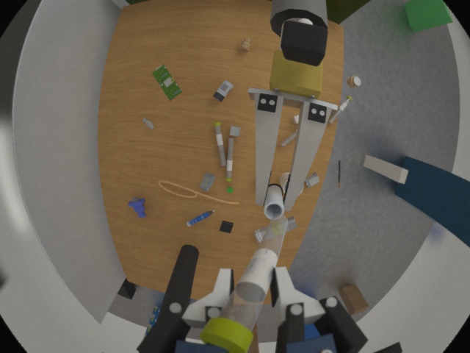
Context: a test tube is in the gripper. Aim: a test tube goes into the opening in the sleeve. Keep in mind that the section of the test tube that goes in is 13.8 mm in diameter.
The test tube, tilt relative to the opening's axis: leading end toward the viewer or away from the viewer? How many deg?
5° away
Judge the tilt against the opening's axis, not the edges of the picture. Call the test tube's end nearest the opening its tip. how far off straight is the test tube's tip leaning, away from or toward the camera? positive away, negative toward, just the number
+5°
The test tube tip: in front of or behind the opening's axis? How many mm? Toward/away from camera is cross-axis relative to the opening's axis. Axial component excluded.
4.8 mm behind
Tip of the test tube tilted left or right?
Right
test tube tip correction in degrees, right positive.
-9
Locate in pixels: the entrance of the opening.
(273, 211)
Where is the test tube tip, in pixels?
(279, 221)
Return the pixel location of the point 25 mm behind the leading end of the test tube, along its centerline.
(274, 234)
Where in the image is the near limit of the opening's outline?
(273, 203)
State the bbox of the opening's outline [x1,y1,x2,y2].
[265, 203, 281, 218]
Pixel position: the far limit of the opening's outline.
(274, 218)
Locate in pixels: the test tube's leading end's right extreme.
(287, 221)
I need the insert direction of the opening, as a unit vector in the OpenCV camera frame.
[0.22, -0.24, 0.95]
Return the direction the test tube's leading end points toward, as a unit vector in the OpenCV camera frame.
[0.38, -0.15, 0.91]
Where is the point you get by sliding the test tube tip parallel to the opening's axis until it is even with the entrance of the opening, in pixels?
(279, 215)
